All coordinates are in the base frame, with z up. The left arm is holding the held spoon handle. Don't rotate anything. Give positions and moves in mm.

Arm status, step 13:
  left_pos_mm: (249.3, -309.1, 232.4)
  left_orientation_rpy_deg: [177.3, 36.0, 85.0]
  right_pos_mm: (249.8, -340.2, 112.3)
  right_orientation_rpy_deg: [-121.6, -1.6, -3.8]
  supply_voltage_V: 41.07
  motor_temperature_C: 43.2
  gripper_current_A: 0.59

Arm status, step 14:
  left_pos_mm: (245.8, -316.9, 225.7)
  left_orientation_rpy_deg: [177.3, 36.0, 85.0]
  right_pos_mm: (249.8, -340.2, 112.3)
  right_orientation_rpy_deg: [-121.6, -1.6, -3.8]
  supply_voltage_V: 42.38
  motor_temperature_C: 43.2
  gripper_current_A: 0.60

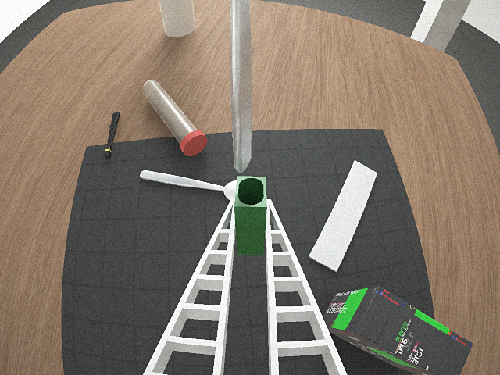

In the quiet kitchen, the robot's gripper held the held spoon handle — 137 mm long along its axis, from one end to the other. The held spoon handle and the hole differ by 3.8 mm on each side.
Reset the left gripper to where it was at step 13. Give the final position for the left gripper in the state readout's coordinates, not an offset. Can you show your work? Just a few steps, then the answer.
Now at (245.8, -316.9, 225.7)
Move by (3.5, 7.8, 6.7)
x: 245.8 + 3.5 = 249.3
y: -316.9 + 7.8 = -309.1
z: 225.7 + 6.7 = 232.4
=> (249.3, -309.1, 232.4)
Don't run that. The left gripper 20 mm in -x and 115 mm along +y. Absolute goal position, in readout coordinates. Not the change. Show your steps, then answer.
Now at (245.8, -316.9, 225.7)
Move by (-20.0, 115.0, 0.0)
x: 245.8 - 20.0 = 225.8
y: -316.9 + 115.0 = -201.9
z: 225.7 + 0.0 = 225.7
=> (225.8, -201.9, 225.7)
